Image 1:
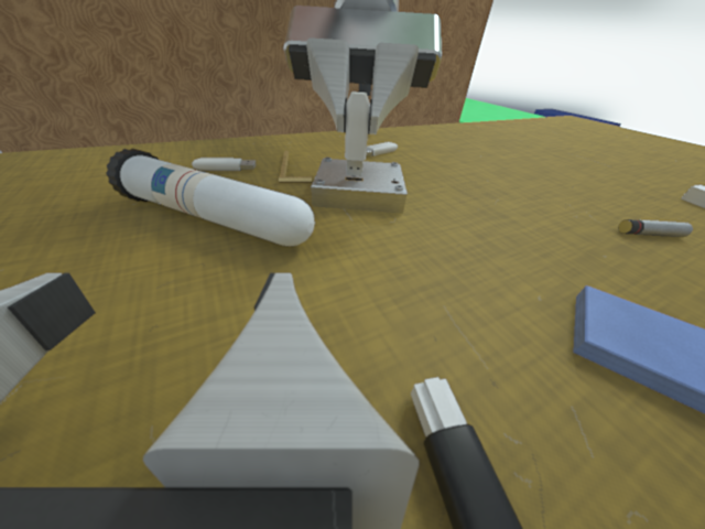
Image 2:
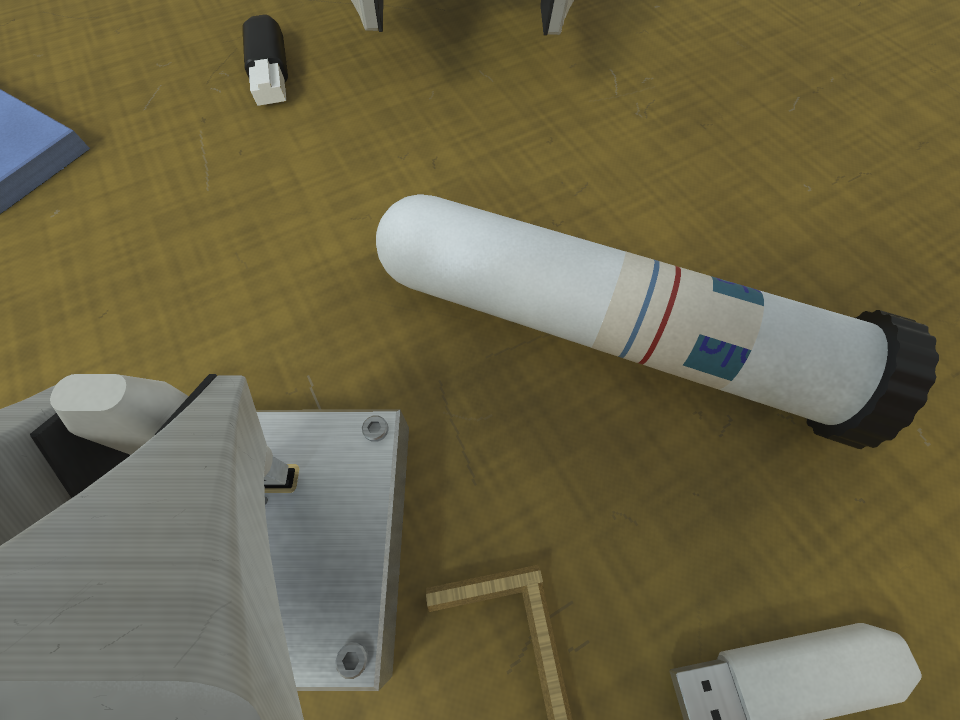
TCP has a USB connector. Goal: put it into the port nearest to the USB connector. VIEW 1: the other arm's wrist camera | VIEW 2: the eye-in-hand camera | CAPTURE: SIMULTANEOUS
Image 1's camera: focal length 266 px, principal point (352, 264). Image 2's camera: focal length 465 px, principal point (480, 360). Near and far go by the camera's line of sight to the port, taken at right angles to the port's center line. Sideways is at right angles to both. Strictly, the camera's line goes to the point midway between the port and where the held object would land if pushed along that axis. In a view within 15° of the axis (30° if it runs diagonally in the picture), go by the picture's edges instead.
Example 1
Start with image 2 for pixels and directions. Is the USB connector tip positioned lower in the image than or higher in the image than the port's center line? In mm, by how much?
0 mm
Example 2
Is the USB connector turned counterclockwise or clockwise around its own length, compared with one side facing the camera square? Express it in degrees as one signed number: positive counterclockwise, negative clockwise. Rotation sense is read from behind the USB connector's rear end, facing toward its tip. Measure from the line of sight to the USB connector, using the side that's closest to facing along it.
23.4
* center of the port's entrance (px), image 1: (354, 179)
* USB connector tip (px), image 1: (354, 174)
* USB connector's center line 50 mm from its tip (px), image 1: (358, 97)
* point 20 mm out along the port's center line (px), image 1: (355, 152)
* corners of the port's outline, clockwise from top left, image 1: (346, 177), (362, 178), (362, 181), (345, 179)
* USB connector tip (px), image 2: (261, 474)
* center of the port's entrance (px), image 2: (267, 478)
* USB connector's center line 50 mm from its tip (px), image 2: (102, 398)
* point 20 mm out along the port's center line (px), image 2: (225, 458)
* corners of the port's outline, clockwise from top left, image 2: (244, 468), (295, 468), (292, 488), (239, 488)
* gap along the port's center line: 4 mm
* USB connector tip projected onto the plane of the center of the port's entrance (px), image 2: (267, 477)
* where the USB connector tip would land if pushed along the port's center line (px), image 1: (354, 179)
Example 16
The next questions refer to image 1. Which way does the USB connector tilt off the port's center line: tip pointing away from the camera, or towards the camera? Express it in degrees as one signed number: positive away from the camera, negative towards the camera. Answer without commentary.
0.0
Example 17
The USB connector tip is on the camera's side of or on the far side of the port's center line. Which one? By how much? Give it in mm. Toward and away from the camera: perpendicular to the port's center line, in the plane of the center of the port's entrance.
0 mm
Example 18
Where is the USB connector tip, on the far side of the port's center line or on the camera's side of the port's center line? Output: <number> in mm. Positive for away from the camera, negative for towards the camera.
0
